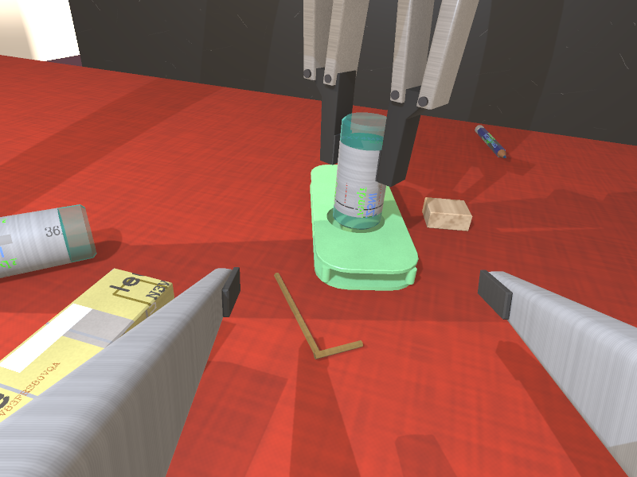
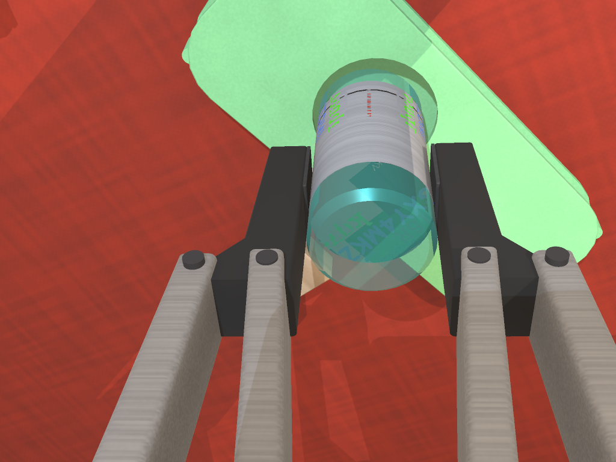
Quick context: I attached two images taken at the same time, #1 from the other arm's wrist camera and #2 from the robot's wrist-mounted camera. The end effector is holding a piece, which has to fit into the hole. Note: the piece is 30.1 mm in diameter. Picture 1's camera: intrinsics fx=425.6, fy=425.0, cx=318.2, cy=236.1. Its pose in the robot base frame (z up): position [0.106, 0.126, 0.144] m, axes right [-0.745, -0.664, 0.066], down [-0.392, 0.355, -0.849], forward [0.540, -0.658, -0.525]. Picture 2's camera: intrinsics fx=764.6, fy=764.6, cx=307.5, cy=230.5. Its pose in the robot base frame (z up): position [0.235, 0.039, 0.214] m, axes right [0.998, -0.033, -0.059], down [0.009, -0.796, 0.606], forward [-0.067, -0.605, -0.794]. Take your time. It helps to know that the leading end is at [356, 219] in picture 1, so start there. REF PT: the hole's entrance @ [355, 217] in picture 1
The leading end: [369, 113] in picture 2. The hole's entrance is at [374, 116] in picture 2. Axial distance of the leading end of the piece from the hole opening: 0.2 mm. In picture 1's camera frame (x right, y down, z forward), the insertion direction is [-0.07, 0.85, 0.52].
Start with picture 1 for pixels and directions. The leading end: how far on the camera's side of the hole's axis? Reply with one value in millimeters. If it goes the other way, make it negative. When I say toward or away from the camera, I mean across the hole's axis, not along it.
1.8
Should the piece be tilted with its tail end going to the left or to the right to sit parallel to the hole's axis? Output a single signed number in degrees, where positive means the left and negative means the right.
0
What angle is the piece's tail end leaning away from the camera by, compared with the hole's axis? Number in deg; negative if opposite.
0
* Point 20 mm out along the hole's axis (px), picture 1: [359, 189]
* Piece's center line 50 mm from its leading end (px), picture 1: [366, 142]
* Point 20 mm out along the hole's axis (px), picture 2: [375, 151]
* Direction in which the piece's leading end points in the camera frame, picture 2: [0.06, -0.61, 0.79]
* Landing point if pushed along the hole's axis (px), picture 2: [369, 112]
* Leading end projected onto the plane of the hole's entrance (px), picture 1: [356, 219]
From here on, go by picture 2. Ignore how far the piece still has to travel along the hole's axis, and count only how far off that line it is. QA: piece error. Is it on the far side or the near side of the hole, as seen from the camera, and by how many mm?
Near side, 1.2 mm
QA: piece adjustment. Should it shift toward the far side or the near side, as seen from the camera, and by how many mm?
Far side, 1.2 mm
